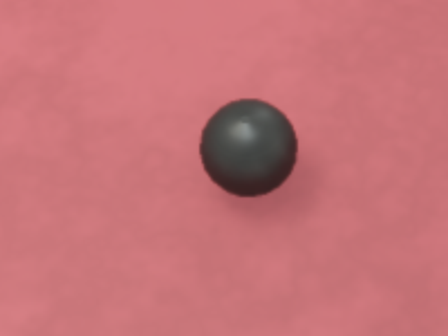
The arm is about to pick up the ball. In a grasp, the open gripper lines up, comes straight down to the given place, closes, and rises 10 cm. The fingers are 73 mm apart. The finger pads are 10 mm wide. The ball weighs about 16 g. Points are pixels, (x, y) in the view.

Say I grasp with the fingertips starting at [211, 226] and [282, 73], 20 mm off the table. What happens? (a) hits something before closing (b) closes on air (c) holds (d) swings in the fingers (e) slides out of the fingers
c
